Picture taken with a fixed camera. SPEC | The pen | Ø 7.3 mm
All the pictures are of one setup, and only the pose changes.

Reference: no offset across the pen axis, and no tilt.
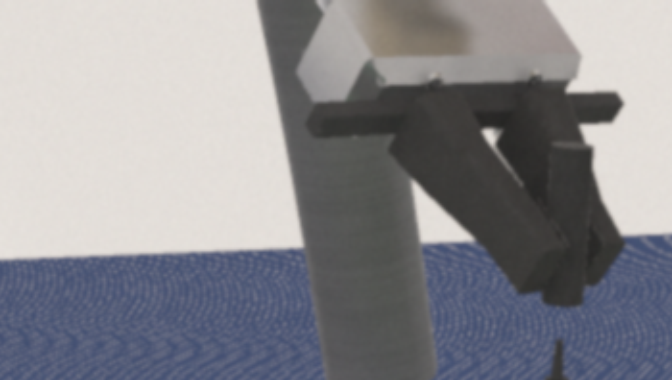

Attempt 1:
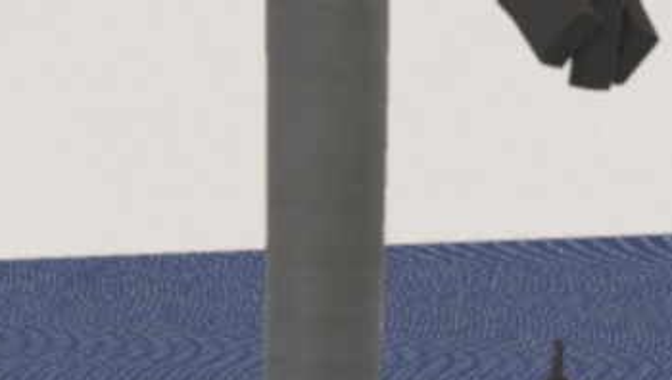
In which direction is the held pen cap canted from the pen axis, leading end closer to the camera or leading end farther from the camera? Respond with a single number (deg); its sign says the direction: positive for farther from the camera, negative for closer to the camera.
-1
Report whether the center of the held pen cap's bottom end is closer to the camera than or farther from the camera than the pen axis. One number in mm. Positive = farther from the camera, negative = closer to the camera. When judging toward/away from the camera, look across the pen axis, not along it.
1
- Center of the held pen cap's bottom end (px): (589, 88)
